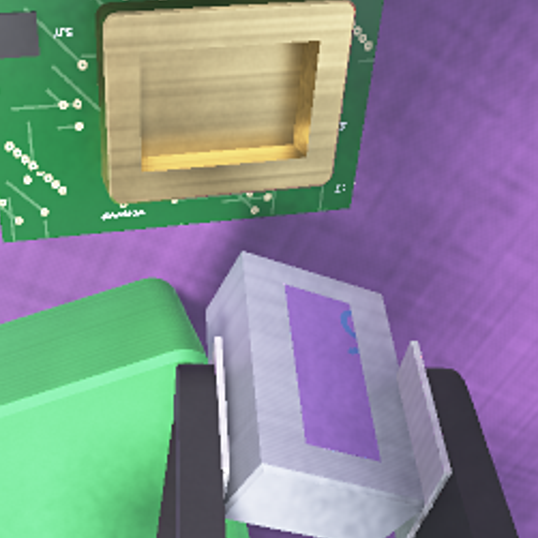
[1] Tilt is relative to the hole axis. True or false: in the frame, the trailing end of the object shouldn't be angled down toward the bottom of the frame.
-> True
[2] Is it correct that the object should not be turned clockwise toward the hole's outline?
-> Yes
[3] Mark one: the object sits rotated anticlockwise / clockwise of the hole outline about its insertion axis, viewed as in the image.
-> clockwise
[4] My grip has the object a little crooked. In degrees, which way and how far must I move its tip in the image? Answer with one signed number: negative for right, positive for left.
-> 12°
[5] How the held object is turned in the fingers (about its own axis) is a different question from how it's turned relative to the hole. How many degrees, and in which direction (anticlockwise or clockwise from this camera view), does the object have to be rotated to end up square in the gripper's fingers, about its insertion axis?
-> 20°, anticlockwise
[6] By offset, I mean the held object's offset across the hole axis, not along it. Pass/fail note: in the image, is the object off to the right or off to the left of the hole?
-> Off to the right
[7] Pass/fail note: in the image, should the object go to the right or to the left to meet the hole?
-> To the left
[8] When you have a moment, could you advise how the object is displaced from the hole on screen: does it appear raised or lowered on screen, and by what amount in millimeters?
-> Lowered, 20 mm
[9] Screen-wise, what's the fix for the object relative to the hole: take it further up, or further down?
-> Take it further up on the screen.
